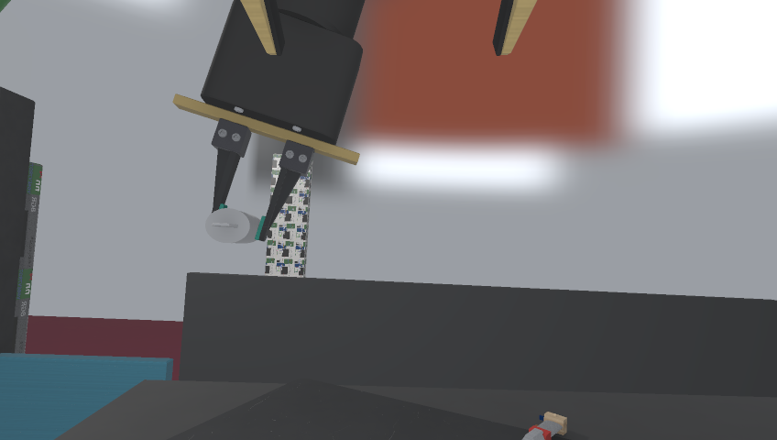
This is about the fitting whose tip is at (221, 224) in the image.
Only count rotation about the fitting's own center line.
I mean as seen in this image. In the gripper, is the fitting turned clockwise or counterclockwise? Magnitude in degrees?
counterclockwise, 13.0°
